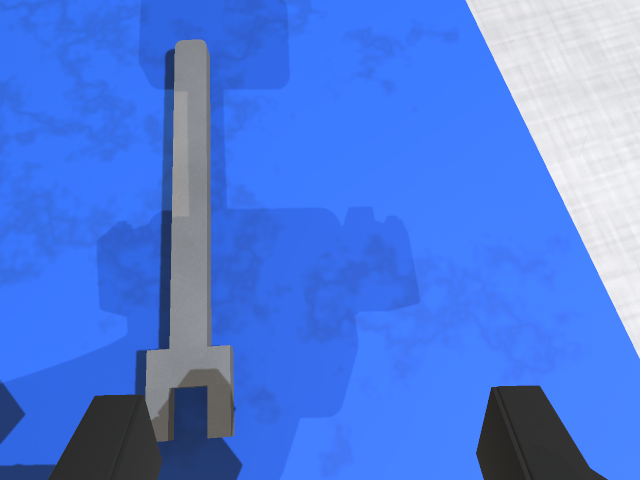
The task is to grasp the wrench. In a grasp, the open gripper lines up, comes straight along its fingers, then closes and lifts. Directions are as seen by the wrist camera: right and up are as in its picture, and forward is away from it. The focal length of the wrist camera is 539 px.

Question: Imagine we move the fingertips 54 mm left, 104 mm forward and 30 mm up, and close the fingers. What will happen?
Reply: It's held firmly, and lifts cleanly.

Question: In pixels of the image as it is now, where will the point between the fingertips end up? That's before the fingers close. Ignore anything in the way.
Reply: (184, 260)
